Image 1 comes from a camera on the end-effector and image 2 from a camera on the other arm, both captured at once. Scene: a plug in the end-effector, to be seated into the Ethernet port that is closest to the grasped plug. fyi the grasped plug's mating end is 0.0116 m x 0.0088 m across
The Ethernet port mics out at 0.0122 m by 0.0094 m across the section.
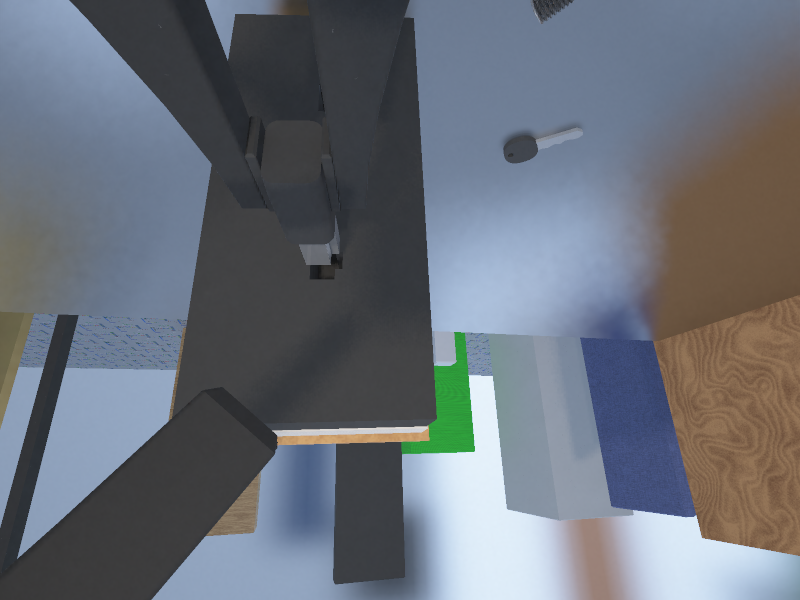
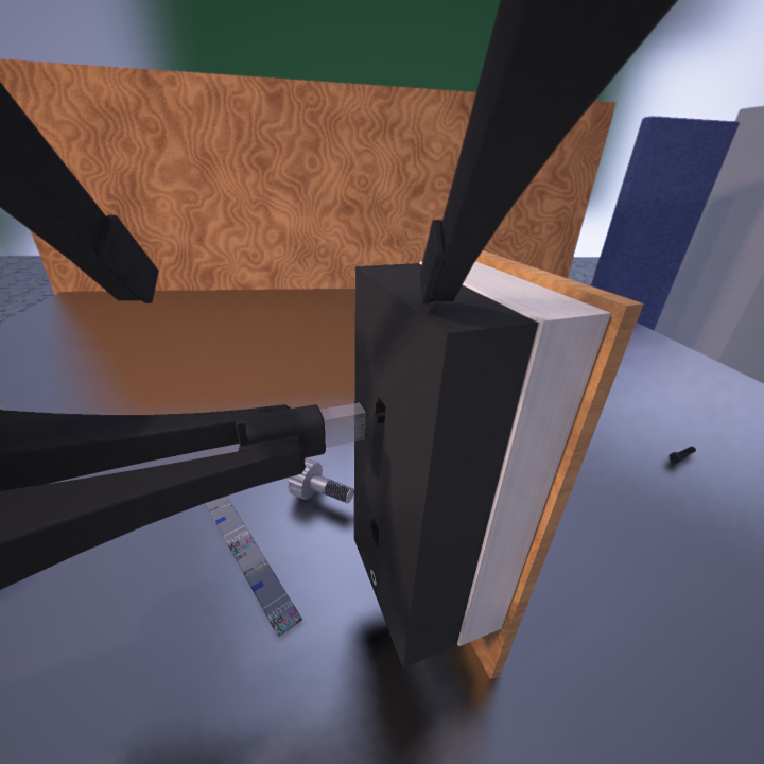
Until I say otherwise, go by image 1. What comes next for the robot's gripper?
Shift the plug 0.9 mm towards the camera. Then push it straight in.
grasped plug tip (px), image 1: [319, 246]
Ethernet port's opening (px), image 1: [322, 260]
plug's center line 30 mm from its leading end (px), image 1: [300, 179]
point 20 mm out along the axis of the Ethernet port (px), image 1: [312, 224]
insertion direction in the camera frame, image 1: [-0.04, 0.35, 0.93]
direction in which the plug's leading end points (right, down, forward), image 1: [-0.04, 0.35, 0.93]
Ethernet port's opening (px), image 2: [381, 415]
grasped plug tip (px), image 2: [363, 421]
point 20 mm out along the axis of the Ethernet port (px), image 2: [326, 425]
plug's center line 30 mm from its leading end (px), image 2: [276, 437]
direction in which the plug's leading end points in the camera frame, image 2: [0.94, -0.15, 0.32]
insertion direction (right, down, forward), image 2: [0.94, -0.15, 0.32]
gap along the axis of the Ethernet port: 6.8 mm
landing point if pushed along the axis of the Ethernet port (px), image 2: [381, 417]
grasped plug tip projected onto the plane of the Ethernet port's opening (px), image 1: [322, 257]

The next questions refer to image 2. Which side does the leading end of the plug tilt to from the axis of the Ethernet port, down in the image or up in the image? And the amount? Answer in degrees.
0.0 degrees
